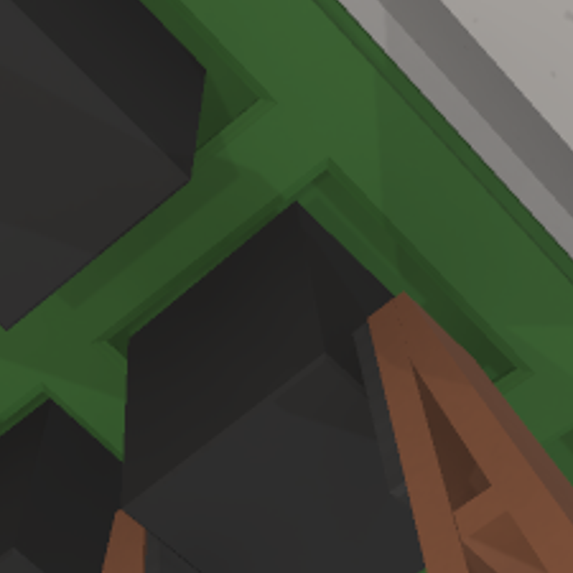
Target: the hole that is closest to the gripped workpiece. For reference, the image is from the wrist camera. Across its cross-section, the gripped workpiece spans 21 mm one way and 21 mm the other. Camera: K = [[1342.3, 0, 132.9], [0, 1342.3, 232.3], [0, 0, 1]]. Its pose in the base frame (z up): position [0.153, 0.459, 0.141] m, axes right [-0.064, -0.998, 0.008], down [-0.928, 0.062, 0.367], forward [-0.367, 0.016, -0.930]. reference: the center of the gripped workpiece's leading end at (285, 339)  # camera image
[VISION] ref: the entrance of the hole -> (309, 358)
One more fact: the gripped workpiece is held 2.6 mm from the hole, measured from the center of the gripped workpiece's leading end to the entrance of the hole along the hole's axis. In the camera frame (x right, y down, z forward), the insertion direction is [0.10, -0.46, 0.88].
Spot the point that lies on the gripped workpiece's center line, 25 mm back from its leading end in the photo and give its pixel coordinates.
(311, 511)
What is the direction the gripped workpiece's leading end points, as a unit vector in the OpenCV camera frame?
[0.02, -0.47, 0.88]
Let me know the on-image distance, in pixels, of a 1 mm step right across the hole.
10.4
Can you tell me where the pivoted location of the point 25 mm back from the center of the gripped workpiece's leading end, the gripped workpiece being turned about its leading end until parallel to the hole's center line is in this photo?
(286, 507)
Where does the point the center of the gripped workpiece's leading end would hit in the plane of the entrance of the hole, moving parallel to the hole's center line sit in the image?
(285, 325)
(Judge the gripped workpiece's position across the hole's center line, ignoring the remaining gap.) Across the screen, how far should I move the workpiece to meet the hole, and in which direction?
2 mm to the right
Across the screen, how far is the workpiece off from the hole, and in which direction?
2 mm to the left
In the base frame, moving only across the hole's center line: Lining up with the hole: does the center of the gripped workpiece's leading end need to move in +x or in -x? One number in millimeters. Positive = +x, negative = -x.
-4
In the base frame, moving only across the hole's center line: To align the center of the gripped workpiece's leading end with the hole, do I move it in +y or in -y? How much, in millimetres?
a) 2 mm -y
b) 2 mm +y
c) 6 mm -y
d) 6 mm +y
a
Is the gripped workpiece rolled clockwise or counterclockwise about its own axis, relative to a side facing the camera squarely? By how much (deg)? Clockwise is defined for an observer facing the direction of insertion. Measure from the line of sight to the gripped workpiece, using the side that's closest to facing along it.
counterclockwise, 35°
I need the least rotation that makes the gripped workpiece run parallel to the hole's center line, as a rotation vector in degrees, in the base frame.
[-4, 1, -1]
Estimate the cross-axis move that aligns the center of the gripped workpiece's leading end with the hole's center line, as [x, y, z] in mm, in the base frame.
[-3.8, -2.3, -0.1]
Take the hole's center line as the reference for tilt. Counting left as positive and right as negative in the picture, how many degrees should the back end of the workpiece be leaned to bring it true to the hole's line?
4°
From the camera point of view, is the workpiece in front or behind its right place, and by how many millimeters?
In front, 4 mm
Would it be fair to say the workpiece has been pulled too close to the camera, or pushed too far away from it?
pulled
